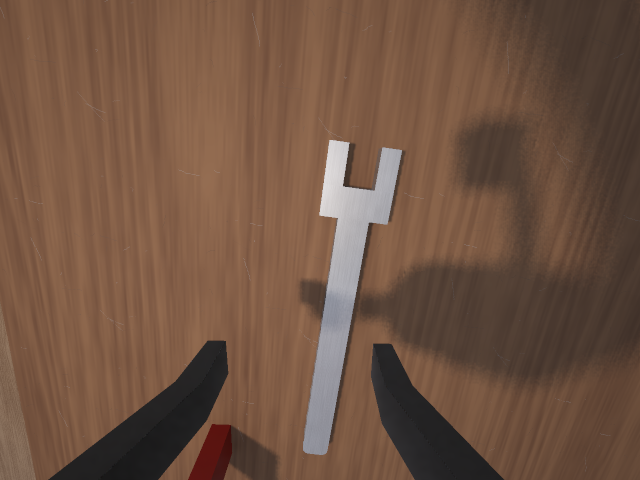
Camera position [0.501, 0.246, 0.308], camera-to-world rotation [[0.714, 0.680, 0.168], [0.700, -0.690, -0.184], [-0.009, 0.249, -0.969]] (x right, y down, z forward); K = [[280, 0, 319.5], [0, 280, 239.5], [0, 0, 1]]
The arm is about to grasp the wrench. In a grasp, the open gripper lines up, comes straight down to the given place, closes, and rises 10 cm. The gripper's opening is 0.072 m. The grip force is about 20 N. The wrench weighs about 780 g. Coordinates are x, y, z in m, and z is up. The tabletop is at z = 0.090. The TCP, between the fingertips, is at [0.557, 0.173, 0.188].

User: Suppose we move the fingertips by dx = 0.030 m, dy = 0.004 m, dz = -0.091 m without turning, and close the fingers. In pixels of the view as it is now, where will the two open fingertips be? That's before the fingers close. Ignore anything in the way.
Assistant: [294, 304] and [381, 306]

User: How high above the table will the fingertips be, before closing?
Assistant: 0.007 m

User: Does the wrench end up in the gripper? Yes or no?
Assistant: Yes

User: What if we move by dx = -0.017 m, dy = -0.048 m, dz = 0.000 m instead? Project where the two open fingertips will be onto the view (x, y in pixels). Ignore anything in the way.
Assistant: [143, 394] and [281, 396]

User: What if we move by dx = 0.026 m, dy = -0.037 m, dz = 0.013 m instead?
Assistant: [211, 454] and [358, 457]

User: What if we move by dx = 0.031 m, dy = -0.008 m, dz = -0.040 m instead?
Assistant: [275, 354] and [385, 356]

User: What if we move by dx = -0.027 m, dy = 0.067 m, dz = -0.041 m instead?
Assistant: [287, 212] and [412, 214]

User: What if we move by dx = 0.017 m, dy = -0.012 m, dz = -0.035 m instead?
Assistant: [253, 350] and [367, 352]

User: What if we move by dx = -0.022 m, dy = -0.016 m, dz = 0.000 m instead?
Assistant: [173, 350] and [318, 352]

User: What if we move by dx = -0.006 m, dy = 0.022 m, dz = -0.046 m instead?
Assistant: [266, 283] and [379, 285]

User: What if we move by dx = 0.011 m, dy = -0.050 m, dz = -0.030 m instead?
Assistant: [206, 385] and [318, 387]
